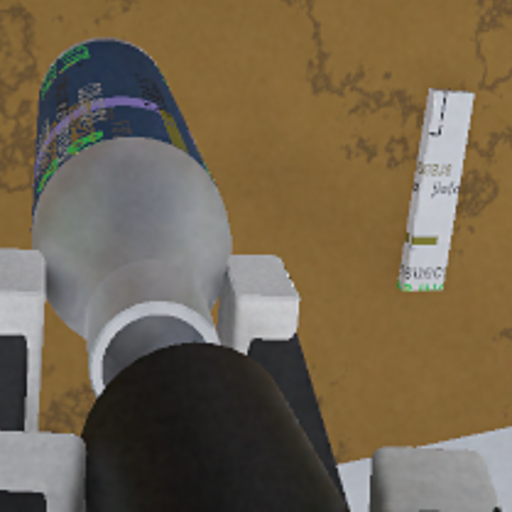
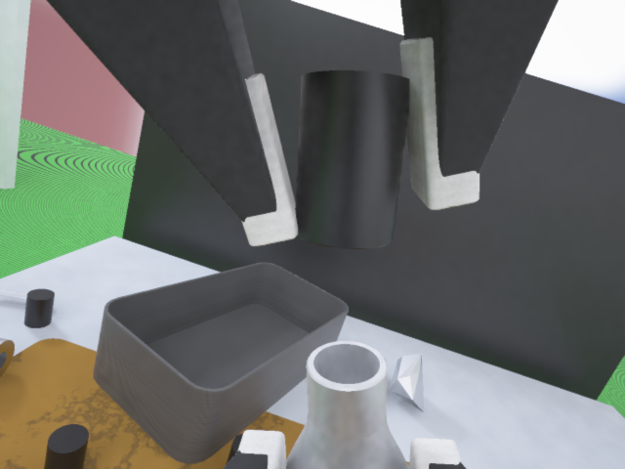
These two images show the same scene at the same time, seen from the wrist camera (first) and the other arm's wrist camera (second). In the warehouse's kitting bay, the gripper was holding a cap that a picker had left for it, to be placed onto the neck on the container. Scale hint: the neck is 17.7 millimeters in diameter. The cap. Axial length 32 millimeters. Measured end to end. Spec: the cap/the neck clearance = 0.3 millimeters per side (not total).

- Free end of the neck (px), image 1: (156, 367)
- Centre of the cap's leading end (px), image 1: (186, 445)
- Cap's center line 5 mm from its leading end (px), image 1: (198, 479)
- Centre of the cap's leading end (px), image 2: (343, 234)
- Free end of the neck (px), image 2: (346, 362)
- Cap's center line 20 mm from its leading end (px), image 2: (351, 141)
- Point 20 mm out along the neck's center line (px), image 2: (346, 277)
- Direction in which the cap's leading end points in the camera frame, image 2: [-0.06, 0.96, 0.26]
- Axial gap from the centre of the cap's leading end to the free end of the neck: 2.69 cm
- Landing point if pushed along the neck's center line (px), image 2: (343, 342)
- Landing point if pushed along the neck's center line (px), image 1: (155, 309)
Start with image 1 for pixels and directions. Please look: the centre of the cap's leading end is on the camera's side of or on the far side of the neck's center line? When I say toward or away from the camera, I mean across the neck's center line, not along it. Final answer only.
Camera's side
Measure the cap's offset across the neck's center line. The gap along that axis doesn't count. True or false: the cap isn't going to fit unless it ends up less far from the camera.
False
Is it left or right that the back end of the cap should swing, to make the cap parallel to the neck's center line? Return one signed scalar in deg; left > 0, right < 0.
5
